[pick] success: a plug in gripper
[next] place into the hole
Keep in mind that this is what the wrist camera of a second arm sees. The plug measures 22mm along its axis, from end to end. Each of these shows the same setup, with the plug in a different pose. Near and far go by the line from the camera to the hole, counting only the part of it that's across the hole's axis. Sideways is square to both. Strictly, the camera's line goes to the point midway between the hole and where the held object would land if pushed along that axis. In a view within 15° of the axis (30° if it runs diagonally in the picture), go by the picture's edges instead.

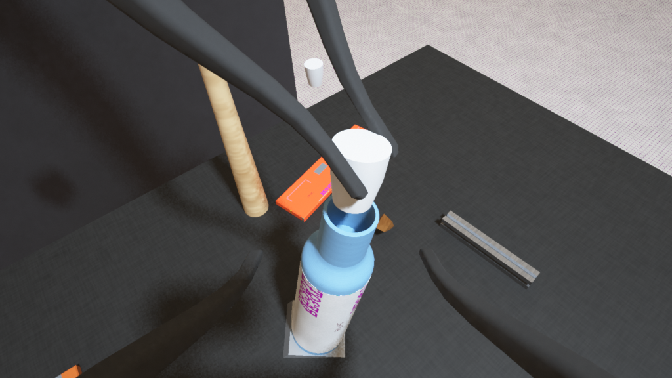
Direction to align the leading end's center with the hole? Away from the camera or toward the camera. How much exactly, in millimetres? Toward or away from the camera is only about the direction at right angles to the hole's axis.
2.7 mm away
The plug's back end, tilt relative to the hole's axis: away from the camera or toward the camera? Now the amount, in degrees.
10.6 degrees away
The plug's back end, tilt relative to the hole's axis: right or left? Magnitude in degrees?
4.4 degrees left
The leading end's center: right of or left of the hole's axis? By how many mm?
0.9 mm left
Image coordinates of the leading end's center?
(352, 200)

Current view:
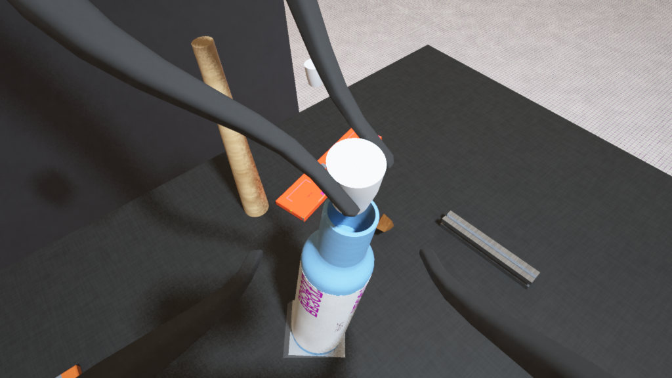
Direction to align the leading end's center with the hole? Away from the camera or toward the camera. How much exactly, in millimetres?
0.6 mm toward
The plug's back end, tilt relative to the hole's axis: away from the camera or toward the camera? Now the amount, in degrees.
9.0 degrees toward
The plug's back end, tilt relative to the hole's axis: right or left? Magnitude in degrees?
3.1 degrees left
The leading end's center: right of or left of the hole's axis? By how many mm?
1.6 mm left
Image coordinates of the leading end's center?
(350, 198)

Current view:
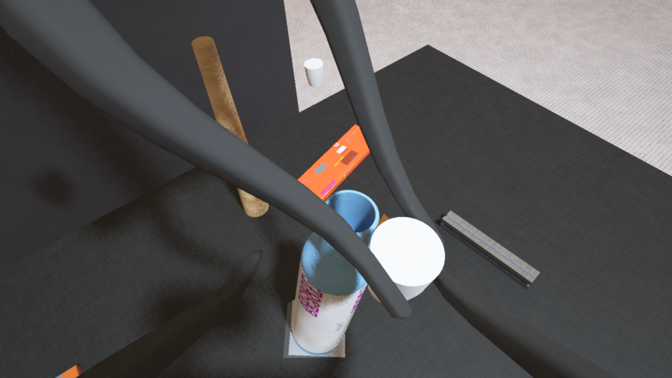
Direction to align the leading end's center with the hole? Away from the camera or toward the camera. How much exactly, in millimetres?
27.1 mm away
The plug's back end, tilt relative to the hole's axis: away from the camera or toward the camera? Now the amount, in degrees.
5.9 degrees toward
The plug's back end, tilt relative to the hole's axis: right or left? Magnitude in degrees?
1.3 degrees left
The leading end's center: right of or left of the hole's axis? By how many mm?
19.9 mm right
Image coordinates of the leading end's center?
(389, 282)

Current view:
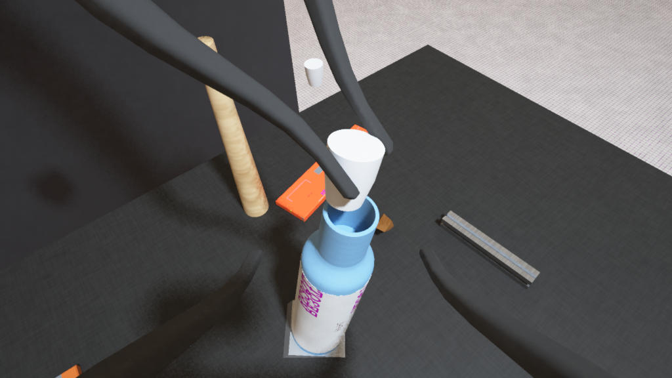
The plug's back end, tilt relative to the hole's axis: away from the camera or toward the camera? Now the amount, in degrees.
11.6 degrees away
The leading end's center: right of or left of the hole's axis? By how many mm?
3.8 mm left
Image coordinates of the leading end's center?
(344, 198)

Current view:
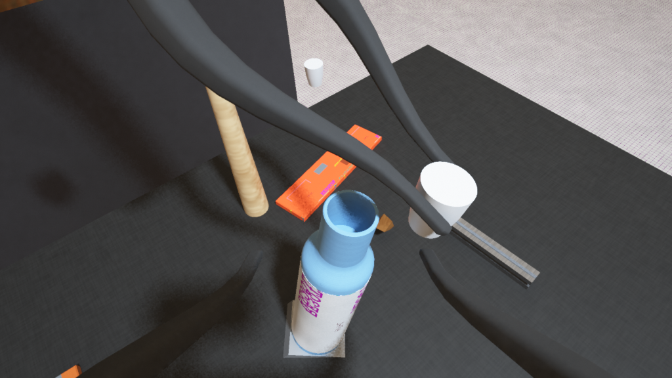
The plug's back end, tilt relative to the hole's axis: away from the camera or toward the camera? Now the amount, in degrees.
0.0 degrees
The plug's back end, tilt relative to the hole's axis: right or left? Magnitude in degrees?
0.0 degrees
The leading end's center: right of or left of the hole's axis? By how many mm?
26.4 mm right
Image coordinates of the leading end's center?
(426, 222)

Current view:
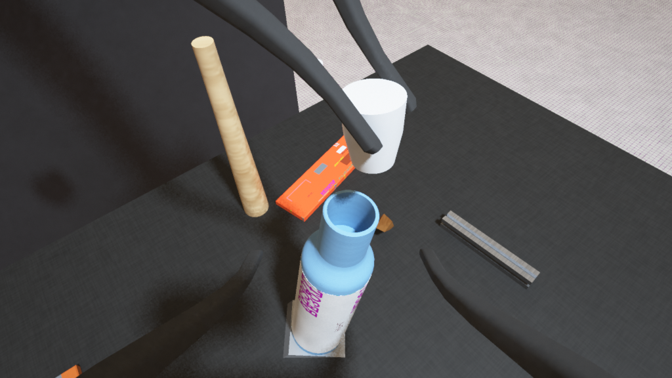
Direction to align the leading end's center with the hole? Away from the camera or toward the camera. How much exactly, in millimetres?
1.1 mm toward
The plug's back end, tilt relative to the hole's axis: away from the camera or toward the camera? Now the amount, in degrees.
3.6 degrees away
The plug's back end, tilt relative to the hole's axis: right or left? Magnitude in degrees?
13.2 degrees left
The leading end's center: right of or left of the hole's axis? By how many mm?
1.8 mm right
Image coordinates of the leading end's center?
(372, 159)

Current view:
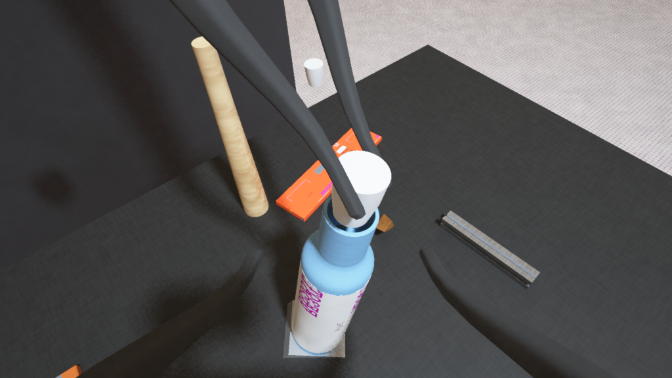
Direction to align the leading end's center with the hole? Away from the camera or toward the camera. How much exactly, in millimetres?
0.3 mm away
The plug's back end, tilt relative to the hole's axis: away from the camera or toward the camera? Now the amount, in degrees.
0.0 degrees
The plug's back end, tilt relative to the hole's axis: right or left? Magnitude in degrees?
0.0 degrees
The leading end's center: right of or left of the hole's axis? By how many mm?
0.1 mm left
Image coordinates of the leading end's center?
(351, 212)

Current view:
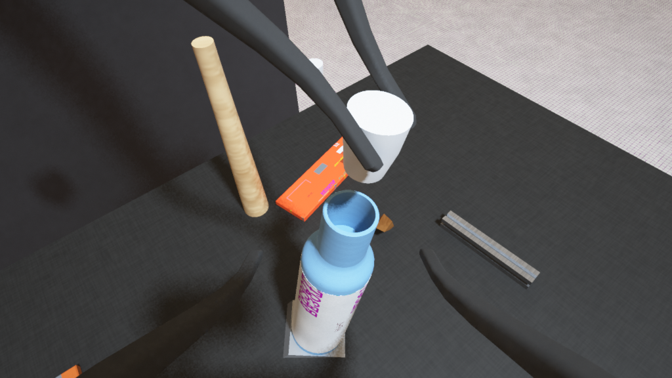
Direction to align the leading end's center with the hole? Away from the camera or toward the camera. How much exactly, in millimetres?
0.0 mm
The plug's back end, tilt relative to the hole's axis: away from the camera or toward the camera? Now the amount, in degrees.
0.0 degrees
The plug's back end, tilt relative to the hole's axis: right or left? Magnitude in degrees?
0.0 degrees
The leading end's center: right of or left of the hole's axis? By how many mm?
0.0 mm
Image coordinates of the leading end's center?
(364, 166)
